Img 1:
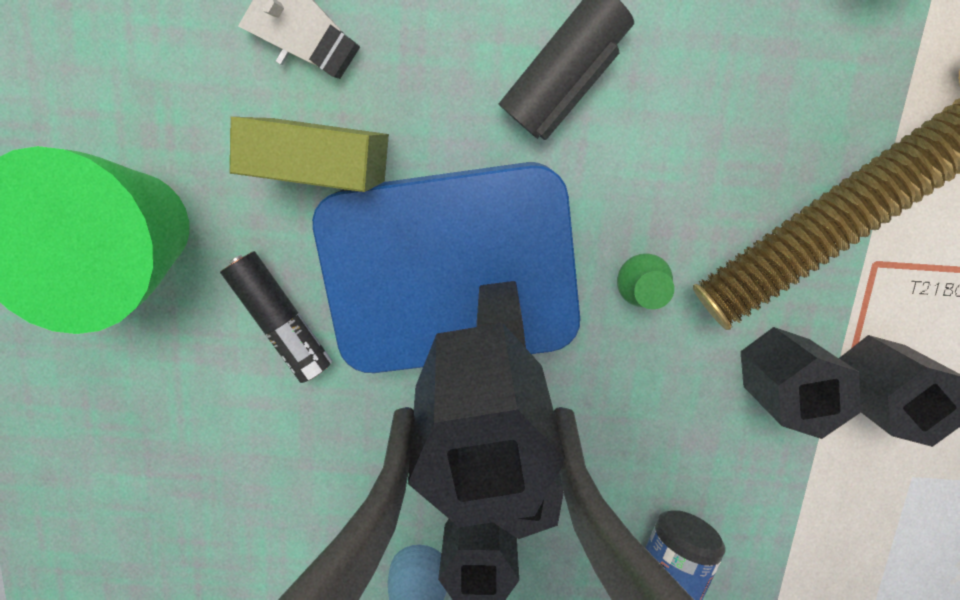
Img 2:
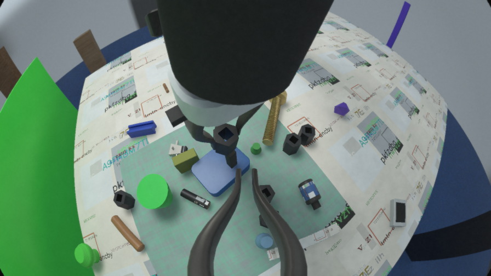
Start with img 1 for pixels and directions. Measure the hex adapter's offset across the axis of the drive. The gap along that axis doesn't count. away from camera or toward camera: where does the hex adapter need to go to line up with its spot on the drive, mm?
away from camera, 0.8 mm

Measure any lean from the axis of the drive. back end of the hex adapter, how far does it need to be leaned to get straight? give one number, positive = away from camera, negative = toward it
-10°

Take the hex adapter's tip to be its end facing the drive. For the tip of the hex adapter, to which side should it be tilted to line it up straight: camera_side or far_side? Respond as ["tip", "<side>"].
["tip", "far_side"]

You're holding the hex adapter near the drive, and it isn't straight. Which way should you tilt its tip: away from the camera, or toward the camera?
away

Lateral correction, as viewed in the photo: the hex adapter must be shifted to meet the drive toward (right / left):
Right

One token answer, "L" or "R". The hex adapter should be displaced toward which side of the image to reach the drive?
R

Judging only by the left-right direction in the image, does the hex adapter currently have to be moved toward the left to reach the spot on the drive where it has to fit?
No

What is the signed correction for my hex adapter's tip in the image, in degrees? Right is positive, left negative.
4°

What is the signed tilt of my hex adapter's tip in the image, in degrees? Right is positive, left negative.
-4°
